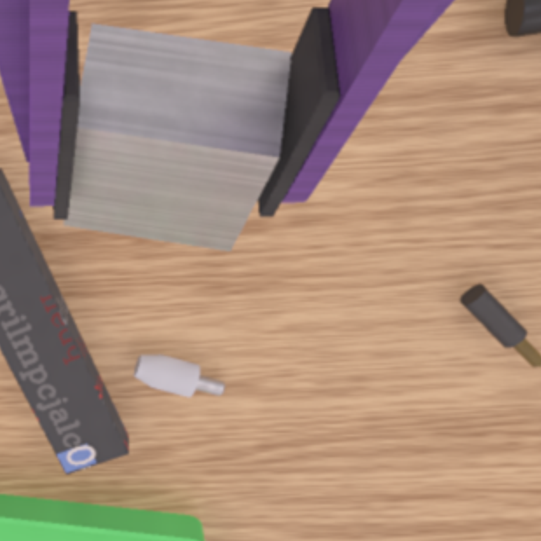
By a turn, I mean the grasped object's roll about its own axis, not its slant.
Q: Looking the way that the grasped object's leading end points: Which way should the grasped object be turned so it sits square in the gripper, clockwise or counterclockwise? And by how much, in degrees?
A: Counterclockwise, 11°
